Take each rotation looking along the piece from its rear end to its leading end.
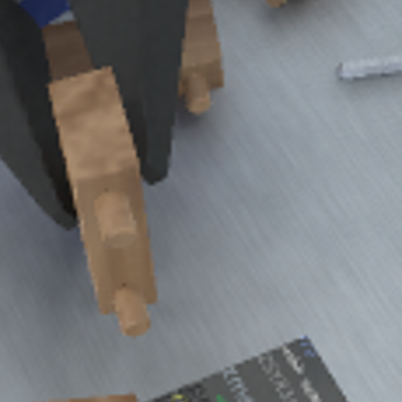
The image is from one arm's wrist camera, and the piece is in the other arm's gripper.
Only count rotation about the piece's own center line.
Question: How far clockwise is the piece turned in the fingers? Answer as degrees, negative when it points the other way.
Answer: -22
